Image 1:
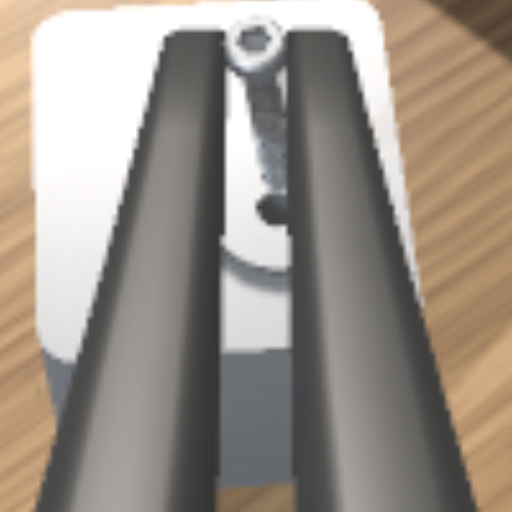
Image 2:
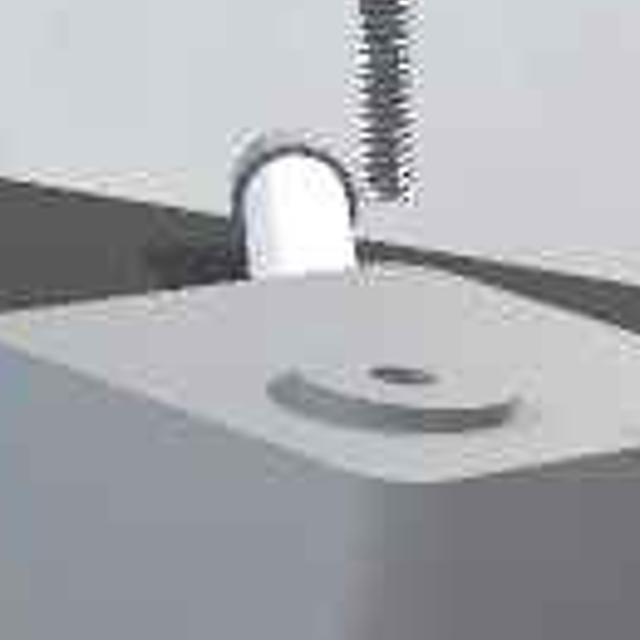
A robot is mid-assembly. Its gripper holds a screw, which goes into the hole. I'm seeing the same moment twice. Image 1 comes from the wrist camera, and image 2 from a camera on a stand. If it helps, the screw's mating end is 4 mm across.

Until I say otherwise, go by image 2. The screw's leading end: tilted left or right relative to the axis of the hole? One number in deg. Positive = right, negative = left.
+8
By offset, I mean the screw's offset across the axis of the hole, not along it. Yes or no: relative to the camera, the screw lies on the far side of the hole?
No
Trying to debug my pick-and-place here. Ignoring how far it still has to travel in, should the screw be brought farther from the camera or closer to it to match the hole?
Farther
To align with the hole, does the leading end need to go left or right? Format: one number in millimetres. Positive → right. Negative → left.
+2.9
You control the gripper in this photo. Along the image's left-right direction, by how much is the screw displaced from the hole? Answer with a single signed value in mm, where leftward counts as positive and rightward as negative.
+2.9 mm
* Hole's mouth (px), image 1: [277, 208]
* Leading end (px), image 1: [278, 176]
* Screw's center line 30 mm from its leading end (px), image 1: [255, 45]
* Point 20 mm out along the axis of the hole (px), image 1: [279, 116]
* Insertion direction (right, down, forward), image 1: [0.00, 0.57, 0.82]
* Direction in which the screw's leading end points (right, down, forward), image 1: [0.09, 0.47, 0.88]
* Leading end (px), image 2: [387, 195]
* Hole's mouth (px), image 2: [403, 376]
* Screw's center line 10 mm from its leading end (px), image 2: [384, 57]
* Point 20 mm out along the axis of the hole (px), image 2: [439, 107]
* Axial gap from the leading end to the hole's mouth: 13.8 mm
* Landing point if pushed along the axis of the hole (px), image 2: [363, 381]
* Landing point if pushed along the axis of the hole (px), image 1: [277, 237]
